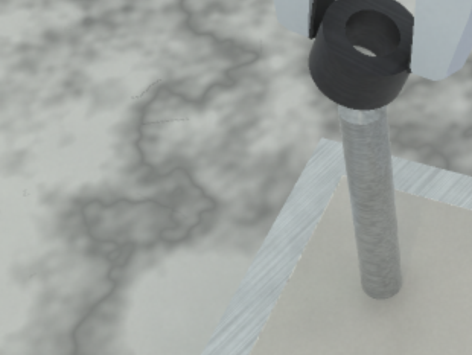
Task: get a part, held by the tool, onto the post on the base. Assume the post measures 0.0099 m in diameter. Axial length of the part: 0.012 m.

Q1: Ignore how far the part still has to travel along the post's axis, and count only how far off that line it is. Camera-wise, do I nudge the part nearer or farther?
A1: farther
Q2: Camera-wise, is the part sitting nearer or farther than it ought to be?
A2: nearer
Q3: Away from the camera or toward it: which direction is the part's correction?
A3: Away from the camera.
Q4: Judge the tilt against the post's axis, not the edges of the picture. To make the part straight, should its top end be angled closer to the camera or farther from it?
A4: It should be angled farther from the camera.
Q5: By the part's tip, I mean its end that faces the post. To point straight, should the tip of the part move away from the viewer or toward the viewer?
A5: toward
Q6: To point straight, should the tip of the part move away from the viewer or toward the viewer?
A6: toward
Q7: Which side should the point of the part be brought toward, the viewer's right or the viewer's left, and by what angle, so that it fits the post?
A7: The viewer's right, 18°
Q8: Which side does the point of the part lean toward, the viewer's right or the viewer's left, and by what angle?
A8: The viewer's left, 18°
